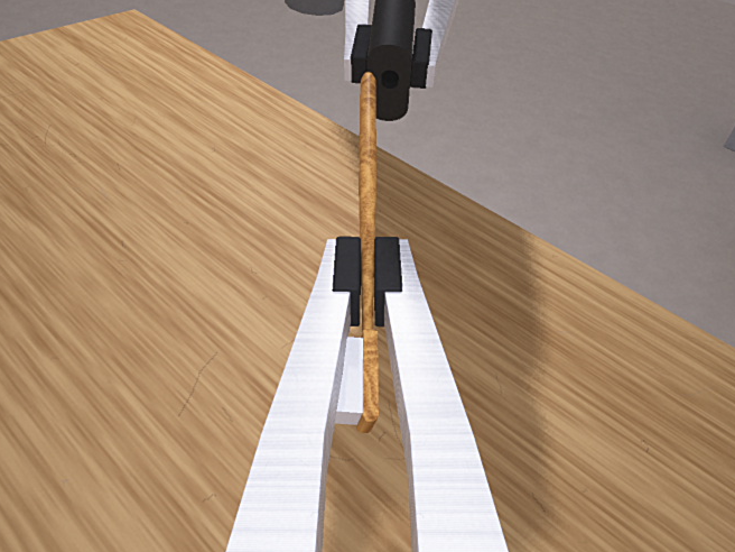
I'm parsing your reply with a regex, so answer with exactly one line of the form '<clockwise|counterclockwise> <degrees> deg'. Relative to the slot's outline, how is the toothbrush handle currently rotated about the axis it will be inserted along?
clockwise 10 deg
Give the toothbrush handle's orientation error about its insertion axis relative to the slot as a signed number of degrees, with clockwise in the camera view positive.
10°
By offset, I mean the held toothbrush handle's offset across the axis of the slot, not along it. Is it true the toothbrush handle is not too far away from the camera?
Yes
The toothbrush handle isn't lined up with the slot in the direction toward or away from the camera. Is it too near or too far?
Too near
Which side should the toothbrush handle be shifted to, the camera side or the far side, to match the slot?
The far side, 8.4 mm.
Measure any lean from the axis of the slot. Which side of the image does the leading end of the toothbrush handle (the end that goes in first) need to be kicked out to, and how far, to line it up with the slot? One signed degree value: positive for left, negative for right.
-5°
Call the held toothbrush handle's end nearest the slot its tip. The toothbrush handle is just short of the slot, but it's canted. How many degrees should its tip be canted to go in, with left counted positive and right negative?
-5°
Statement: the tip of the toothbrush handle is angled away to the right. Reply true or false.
false
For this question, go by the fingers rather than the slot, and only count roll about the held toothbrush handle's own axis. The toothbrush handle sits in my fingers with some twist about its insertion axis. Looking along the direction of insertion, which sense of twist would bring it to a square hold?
Counterclockwise
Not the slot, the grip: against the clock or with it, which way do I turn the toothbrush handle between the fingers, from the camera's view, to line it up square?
against
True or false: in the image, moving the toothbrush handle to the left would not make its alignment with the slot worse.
False
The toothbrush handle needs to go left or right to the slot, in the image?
Right
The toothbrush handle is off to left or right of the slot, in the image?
Left
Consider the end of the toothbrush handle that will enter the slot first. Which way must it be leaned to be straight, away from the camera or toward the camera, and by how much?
Toward the camera, 2°
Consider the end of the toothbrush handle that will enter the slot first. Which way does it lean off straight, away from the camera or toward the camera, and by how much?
Away from the camera, 2°
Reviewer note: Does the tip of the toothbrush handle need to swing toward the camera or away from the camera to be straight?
The tip needs to swing 2° toward the camera.
